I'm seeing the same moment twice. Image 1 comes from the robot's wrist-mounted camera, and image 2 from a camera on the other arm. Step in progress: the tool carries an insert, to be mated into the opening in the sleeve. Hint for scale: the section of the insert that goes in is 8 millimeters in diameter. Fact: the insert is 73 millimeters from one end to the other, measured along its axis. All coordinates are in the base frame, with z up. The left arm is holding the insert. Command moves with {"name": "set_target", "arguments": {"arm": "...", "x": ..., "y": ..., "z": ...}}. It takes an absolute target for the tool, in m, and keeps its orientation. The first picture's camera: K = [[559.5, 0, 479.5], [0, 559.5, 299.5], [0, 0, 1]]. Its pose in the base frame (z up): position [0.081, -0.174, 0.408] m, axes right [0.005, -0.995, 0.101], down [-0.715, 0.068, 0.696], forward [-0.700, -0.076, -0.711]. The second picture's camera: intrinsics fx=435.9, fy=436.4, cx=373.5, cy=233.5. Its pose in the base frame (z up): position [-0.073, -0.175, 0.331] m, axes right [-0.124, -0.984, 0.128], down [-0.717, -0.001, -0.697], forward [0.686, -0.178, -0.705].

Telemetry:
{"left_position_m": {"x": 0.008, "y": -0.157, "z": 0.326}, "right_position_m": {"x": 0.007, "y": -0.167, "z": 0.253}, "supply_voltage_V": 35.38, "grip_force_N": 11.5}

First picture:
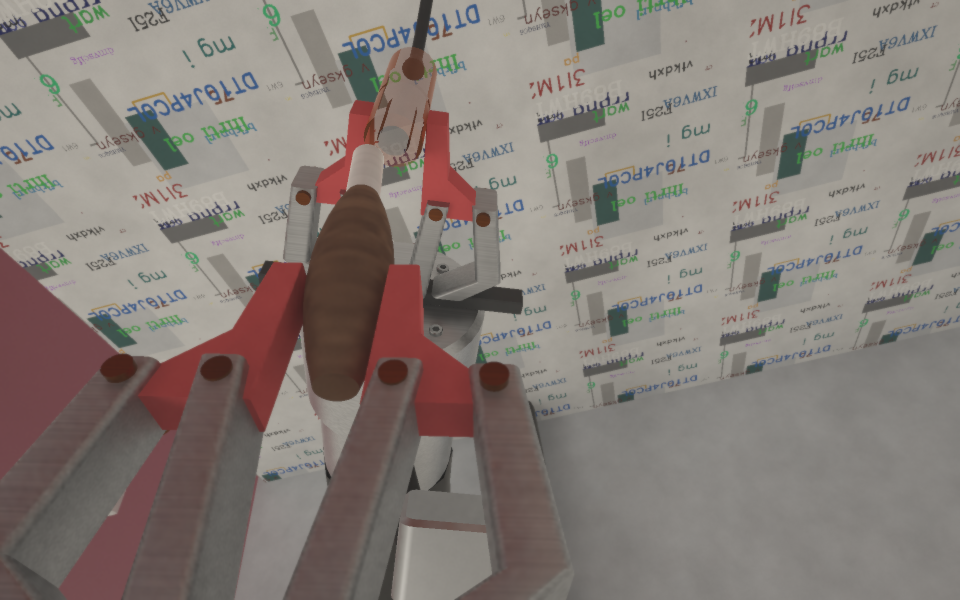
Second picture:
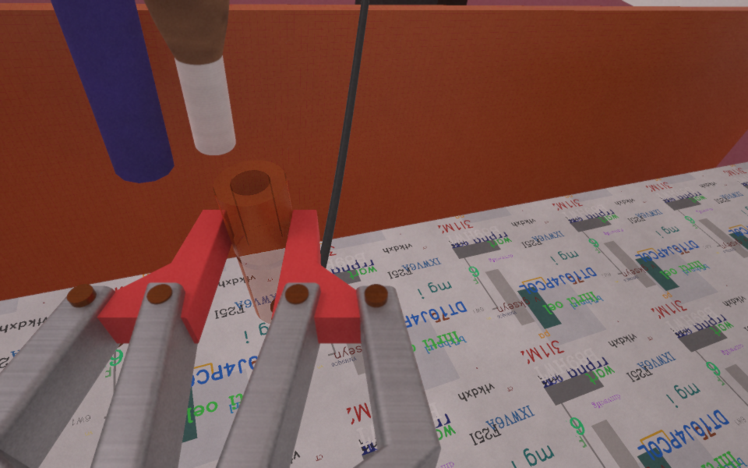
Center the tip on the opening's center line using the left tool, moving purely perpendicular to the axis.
{"name": "set_target", "arguments": {"arm": "left", "x": 0.007, "y": -0.162, "z": 0.327}}

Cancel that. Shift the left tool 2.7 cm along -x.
{"name": "set_target", "arguments": {"arm": "left", "x": -0.019, "y": -0.157, "z": 0.326}}
